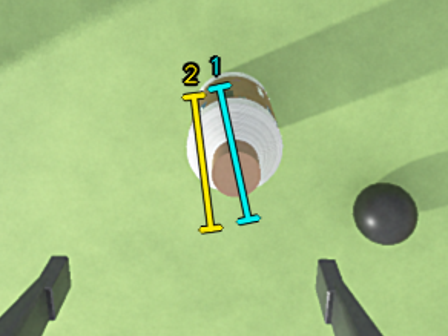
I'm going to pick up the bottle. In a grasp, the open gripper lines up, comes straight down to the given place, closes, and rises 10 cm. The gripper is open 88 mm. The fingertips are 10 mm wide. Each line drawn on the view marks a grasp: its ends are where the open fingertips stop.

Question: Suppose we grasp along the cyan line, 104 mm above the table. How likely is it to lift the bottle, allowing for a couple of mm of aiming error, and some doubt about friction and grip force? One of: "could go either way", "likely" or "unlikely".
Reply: likely
